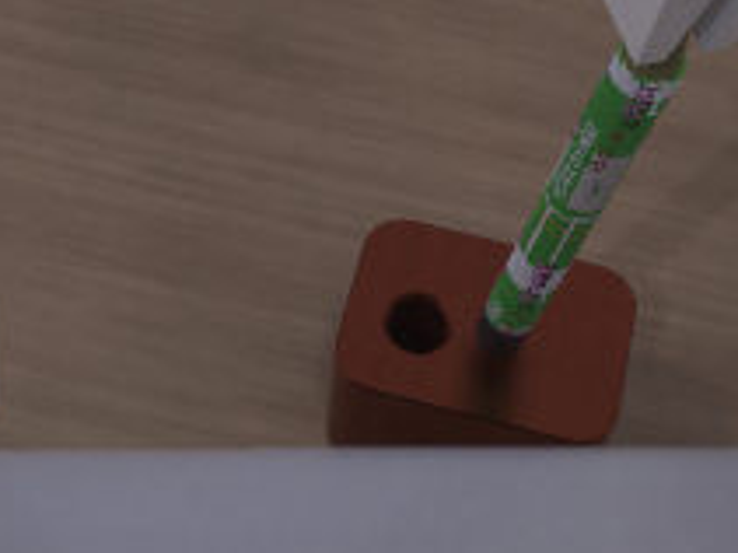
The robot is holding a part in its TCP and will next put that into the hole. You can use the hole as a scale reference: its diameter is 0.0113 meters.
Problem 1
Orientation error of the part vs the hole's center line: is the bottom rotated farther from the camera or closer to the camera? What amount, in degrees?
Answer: farther, 4°
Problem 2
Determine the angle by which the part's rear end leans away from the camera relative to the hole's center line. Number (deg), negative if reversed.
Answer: -4
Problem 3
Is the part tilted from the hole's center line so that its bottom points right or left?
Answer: left
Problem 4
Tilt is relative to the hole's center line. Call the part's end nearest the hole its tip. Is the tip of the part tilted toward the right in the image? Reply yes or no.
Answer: no
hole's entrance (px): (418, 323)
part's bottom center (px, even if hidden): (498, 335)
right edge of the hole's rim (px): (448, 330)
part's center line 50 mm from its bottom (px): (568, 209)
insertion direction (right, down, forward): [-0.02, 0.56, 0.83]
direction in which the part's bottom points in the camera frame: [-0.09, 0.48, 0.87]
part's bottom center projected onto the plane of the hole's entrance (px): (497, 337)
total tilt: 6°
